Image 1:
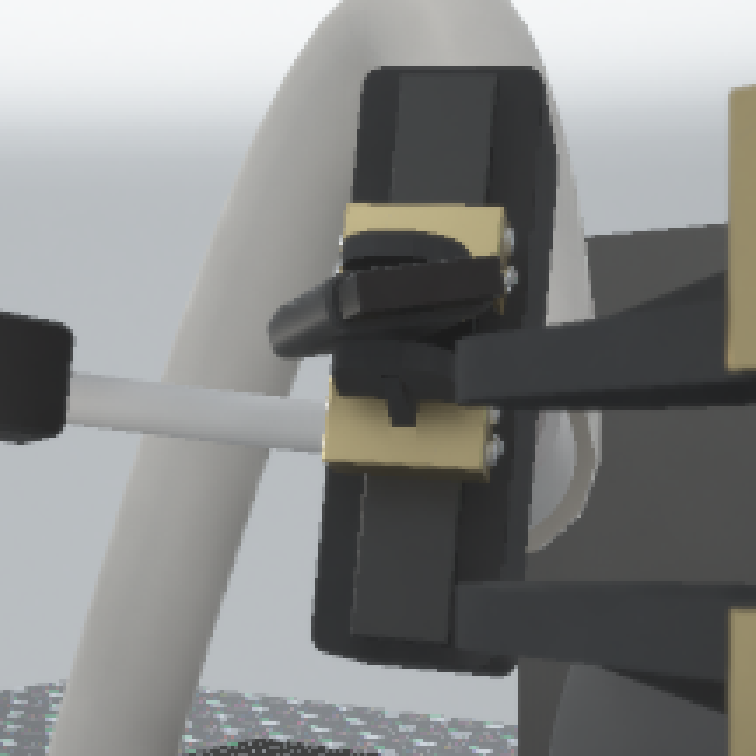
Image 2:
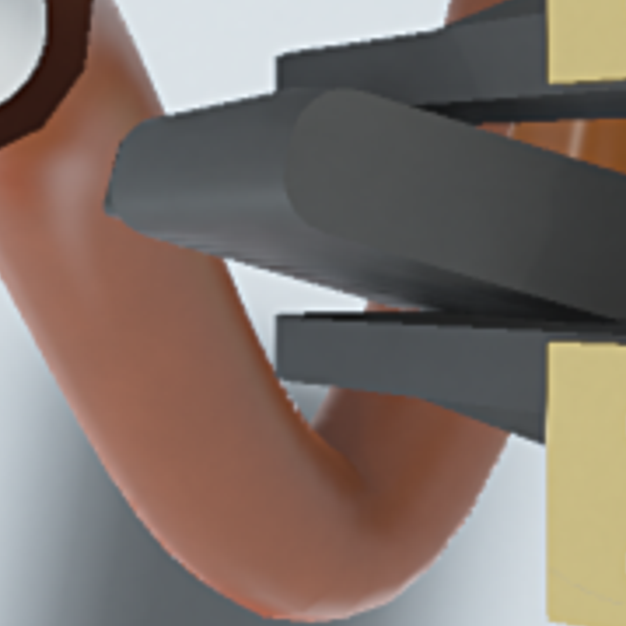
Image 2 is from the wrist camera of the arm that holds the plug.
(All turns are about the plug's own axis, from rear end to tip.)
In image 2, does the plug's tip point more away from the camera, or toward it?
Away
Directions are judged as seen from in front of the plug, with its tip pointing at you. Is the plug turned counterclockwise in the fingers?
Yes
